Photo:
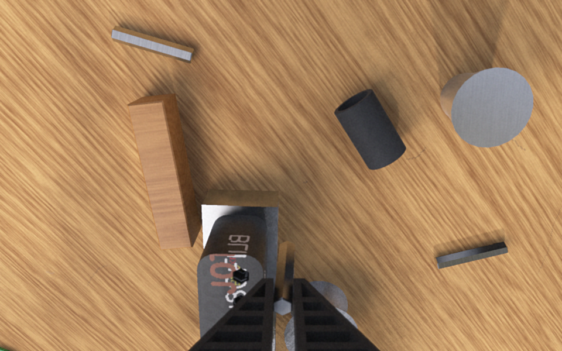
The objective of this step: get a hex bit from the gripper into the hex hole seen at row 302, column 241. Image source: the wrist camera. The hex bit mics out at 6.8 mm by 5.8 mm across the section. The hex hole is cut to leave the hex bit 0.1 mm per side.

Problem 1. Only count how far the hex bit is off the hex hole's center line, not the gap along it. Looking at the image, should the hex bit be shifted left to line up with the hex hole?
Yes
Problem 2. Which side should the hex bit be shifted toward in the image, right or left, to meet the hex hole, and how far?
Left, 15.6 mm
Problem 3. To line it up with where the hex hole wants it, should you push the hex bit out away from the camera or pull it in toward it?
Push out
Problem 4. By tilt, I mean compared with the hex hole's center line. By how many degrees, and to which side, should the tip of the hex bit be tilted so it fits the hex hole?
2.0° to the left
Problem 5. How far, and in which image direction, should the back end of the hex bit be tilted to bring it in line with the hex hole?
2.0° to the right
